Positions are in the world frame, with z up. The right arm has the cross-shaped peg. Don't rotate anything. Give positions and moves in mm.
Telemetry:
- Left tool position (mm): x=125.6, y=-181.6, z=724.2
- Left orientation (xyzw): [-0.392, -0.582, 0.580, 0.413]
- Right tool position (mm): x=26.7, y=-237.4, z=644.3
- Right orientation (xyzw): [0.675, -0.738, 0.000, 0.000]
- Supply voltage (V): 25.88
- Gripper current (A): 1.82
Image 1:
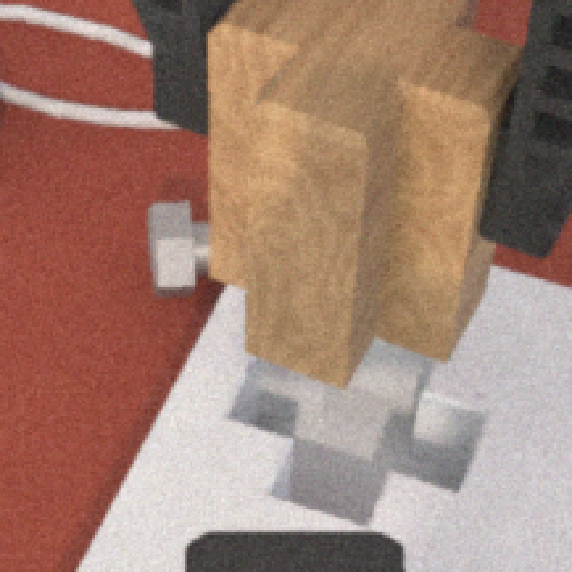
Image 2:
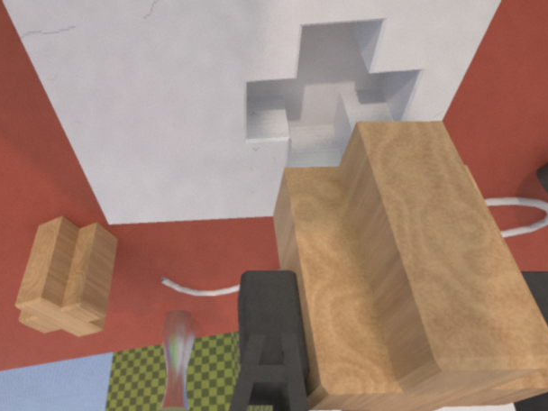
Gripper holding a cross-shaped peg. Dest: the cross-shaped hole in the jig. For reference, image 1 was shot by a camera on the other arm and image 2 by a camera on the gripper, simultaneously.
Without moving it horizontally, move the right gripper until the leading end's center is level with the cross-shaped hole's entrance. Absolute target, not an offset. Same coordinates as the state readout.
x=26.7, y=-237.4, z=625.5
